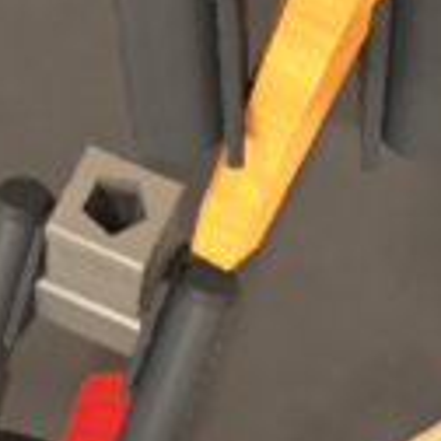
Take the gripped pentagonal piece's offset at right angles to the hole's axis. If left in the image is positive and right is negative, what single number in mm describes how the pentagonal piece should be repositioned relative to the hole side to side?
+13.8 mm
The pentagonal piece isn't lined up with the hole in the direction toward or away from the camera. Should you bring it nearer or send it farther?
Farther
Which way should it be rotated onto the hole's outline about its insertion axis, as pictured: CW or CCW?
CW
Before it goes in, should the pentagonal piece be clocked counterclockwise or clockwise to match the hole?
clockwise
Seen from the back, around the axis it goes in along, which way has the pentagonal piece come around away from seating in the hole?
Counterclockwise
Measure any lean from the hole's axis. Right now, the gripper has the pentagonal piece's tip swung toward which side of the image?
Left
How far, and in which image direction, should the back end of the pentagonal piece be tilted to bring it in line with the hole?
3° to the left
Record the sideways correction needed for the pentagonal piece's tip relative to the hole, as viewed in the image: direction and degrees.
Right, 3°
